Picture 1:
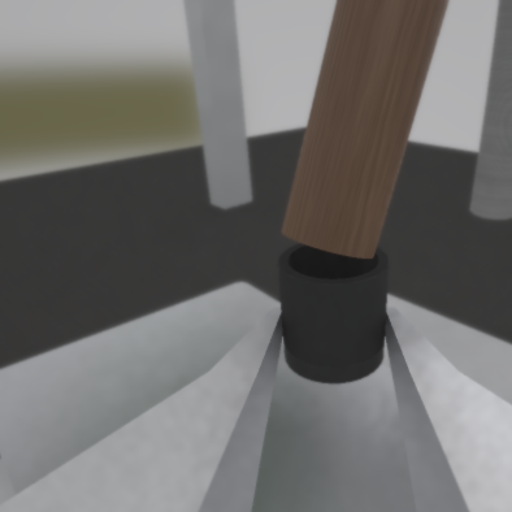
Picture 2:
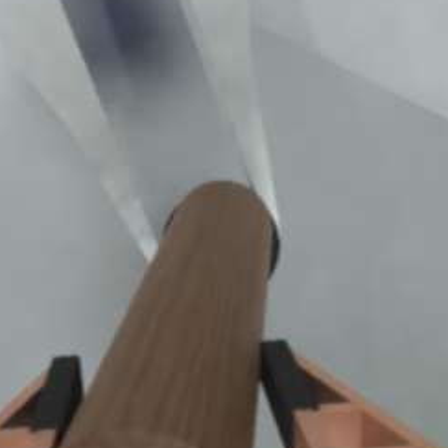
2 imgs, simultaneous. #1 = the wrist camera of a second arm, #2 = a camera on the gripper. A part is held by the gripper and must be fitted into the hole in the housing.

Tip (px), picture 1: [328, 243]
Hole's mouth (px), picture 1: [333, 258]
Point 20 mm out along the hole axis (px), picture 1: [332, 194]
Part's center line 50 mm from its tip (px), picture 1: [377, 59]
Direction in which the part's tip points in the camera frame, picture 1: [-0.26, 0.93, 0.27]
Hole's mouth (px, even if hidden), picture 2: [221, 246]
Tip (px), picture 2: [222, 229]
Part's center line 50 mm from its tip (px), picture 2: [202, 300]
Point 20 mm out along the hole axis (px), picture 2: [227, 246]
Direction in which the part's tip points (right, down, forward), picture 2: [0.14, -0.44, 0.89]
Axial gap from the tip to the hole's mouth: 6.7 mm
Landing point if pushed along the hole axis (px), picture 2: [220, 229]
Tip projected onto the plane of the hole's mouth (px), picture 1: [328, 264]
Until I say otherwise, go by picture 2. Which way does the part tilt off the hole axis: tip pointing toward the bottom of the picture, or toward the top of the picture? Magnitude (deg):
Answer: Up, 19°
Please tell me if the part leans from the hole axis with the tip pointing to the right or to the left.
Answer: Right
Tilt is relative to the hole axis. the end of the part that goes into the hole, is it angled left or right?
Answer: right
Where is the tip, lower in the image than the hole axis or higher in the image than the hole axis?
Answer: Higher
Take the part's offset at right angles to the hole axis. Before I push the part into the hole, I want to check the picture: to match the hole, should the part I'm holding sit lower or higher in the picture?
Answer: lower
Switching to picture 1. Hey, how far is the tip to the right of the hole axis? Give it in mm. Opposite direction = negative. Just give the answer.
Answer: -1.6
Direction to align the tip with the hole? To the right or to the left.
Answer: Right
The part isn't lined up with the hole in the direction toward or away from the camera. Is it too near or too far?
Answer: Too near
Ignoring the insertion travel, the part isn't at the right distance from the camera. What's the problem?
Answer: It's too close to the camera.
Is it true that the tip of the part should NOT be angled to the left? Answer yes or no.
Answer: yes
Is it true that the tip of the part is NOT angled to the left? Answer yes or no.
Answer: no
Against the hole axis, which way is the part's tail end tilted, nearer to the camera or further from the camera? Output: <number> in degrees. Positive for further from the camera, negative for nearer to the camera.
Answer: 14
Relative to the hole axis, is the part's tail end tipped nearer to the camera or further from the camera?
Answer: Further
